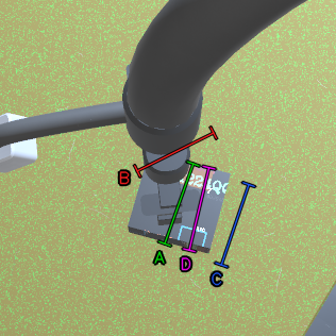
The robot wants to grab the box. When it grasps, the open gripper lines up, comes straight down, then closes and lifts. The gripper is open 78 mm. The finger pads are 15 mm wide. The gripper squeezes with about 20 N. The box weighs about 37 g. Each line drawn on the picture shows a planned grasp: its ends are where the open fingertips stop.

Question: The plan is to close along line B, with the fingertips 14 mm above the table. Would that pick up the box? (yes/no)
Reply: no
